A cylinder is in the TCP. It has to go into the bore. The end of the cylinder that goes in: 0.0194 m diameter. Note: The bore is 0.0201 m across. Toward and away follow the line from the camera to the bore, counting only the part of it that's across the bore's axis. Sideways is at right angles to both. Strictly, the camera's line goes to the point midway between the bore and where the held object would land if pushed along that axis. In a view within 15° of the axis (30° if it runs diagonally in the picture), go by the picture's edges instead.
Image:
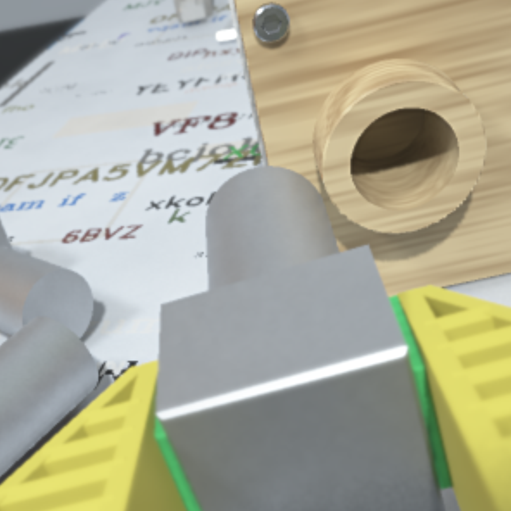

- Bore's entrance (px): [404, 160]
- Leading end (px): [265, 222]
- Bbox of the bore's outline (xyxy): [350, 107, 458, 210]
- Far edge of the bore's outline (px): [419, 205]
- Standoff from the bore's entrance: 2.52 cm
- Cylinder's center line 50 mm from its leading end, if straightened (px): [305, 423]
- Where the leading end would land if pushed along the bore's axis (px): [253, 162]
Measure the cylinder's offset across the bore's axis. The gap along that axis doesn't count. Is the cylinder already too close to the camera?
Yes
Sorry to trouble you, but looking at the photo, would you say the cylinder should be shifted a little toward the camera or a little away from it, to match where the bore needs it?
away
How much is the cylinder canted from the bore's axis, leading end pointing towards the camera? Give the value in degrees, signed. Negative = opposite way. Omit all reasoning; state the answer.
0
